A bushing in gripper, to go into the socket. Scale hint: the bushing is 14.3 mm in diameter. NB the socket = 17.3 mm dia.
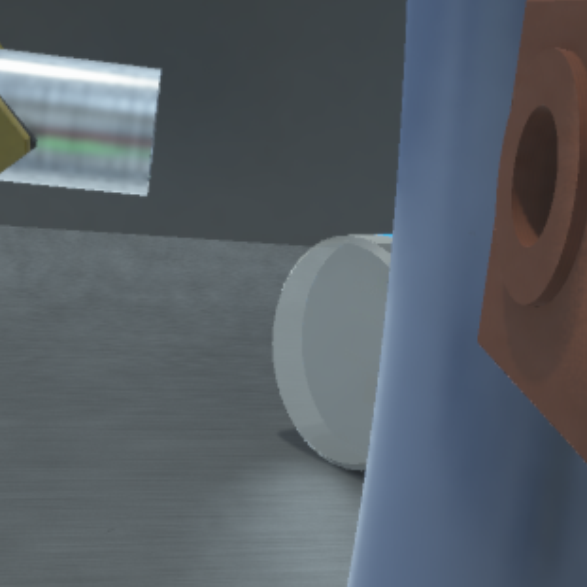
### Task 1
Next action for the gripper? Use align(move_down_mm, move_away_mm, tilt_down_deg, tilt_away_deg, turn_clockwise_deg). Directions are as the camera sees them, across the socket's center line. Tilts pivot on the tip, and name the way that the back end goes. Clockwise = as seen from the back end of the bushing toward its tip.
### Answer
align(0.0, 0.3, 0, 0, 0)
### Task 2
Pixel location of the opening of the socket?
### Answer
(533, 176)
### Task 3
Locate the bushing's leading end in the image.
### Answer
(154, 132)
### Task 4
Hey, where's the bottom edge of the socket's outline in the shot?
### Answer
(525, 246)
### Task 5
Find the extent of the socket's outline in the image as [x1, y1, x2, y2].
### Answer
[511, 105, 558, 246]
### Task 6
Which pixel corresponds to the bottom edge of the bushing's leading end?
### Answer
(147, 195)
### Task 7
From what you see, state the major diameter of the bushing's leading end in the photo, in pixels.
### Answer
127 px
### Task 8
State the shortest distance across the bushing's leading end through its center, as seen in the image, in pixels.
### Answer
2 px
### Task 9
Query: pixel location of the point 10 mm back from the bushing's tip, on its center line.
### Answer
(61, 121)
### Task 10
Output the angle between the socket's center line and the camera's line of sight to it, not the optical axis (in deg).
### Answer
72 degrees
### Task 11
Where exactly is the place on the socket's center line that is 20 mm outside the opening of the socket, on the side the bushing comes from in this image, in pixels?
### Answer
(371, 157)
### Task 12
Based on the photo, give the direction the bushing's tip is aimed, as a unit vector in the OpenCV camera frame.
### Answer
[0.97, 0.11, 0.22]
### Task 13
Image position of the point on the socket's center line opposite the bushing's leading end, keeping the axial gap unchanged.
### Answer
(154, 132)
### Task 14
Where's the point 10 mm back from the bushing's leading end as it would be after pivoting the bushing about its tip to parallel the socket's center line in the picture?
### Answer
(61, 121)
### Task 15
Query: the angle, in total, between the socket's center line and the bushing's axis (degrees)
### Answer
0 degrees
